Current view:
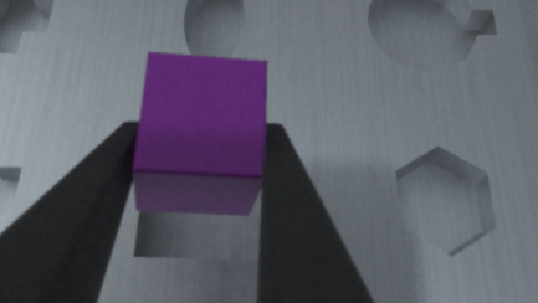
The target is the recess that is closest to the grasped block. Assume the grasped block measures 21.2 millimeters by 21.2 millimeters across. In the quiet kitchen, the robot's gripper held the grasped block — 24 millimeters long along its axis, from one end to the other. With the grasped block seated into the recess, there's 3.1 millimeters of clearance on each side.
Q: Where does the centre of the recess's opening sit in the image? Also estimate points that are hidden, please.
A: (201, 194)
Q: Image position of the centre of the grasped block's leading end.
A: (196, 158)
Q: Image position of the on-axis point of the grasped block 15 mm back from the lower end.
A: (201, 131)
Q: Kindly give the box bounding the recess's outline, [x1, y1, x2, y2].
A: [133, 134, 262, 259]
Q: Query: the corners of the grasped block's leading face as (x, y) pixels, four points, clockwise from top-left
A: (151, 106), (249, 113), (245, 213), (139, 208)
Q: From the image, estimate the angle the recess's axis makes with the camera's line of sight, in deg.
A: 16.3
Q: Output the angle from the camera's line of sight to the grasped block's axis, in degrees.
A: 18.0
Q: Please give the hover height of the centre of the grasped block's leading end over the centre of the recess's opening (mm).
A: 25.4
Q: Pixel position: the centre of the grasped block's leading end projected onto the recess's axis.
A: (190, 157)
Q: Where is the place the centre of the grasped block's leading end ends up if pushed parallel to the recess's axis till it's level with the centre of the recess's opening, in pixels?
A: (206, 194)
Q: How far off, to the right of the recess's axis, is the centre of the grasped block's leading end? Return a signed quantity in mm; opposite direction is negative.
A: 1.1
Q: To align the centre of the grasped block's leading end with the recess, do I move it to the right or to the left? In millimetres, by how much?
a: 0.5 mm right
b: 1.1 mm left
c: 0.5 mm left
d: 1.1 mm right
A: b
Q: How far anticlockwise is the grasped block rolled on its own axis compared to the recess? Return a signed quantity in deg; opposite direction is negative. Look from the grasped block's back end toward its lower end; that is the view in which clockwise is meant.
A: 0.3
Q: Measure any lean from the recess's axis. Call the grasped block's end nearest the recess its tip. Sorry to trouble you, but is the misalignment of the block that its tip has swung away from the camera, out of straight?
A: Yes
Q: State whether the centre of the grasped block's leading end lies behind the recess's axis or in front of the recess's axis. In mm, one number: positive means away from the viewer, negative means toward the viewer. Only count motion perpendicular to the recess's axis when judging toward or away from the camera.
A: -0.5
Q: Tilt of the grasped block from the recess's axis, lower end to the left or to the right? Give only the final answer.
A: Left
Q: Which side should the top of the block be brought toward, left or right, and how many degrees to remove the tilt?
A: Left, 7.4°
